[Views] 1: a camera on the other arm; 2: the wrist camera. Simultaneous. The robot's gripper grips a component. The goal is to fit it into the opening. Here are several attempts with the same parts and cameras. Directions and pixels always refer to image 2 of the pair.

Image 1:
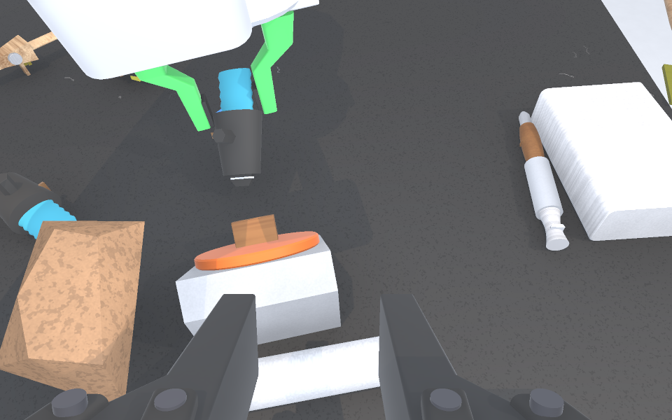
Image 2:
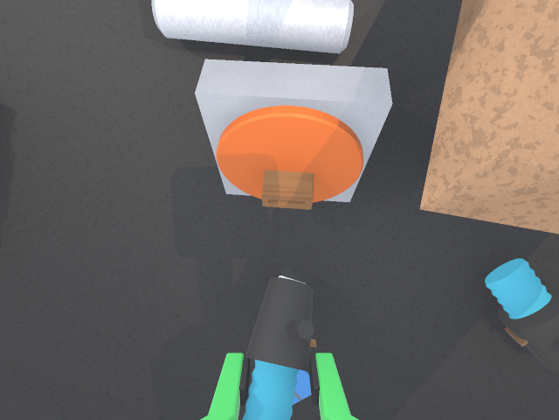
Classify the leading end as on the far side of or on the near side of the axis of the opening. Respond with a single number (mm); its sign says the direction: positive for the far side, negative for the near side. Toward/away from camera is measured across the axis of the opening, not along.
33.4
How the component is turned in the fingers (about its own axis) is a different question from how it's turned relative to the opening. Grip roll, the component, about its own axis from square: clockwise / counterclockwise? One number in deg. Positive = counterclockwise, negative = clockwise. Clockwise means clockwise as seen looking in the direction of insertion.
-26
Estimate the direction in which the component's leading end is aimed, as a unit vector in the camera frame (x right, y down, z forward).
[0.20, -0.87, 0.46]

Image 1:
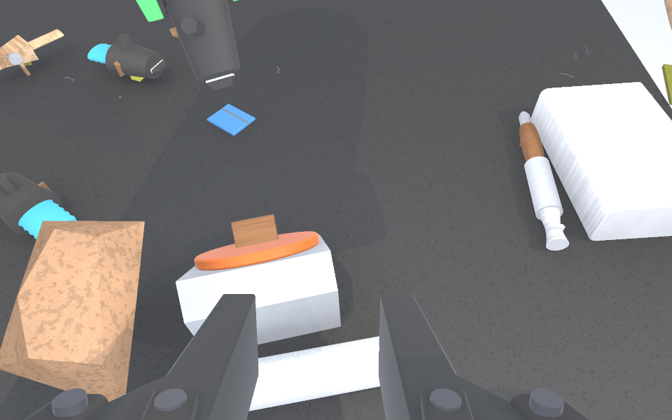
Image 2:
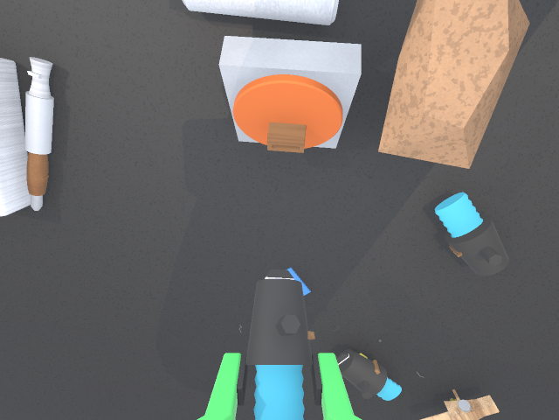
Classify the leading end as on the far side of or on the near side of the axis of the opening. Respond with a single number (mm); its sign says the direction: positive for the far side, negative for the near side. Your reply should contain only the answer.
4.6
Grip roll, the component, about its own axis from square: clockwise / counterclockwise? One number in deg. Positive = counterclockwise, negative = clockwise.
-13
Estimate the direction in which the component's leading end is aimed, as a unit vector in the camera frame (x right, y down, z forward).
[0.00, -0.88, 0.47]
